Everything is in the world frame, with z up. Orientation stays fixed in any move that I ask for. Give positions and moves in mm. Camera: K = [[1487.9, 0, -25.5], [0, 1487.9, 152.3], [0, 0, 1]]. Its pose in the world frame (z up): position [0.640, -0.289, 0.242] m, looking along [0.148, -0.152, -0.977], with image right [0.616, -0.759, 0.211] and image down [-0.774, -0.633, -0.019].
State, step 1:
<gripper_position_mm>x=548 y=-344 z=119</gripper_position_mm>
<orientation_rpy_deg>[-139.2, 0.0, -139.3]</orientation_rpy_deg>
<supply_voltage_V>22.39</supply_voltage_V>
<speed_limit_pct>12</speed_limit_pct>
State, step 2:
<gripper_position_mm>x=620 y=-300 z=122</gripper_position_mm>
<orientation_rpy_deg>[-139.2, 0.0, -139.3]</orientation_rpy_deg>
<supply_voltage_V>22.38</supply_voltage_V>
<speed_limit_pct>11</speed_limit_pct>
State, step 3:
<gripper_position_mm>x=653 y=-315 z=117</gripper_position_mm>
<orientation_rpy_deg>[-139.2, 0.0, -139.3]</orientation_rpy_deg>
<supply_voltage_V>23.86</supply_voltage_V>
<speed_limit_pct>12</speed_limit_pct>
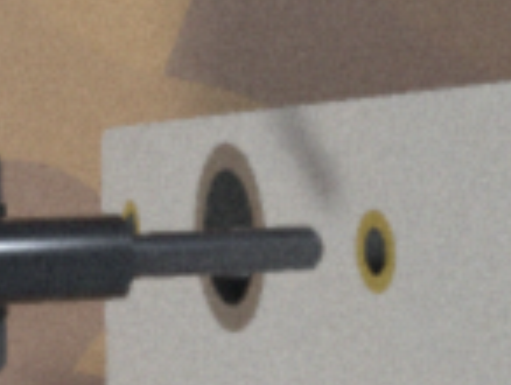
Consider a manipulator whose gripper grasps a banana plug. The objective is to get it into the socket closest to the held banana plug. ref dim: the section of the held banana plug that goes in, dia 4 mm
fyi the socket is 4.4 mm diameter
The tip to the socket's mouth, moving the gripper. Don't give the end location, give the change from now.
x=2 y=-3 z=3
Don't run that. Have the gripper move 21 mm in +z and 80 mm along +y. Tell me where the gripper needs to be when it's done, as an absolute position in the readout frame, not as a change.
x=653 y=-235 z=138
